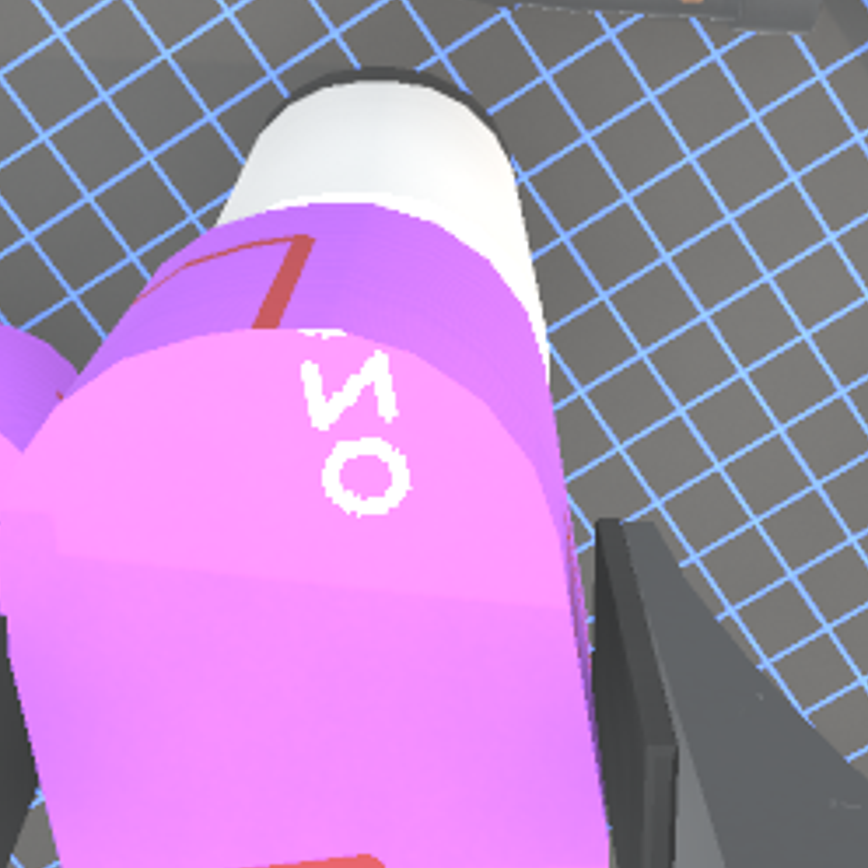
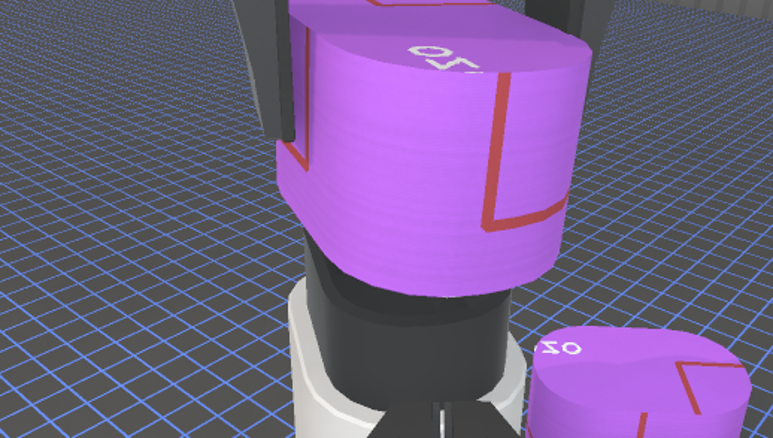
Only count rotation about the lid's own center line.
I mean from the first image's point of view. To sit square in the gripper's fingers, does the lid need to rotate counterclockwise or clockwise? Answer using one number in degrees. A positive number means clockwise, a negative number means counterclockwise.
+10
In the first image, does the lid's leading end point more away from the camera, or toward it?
Away
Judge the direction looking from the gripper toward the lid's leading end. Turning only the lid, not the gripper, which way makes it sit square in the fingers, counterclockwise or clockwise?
Clockwise
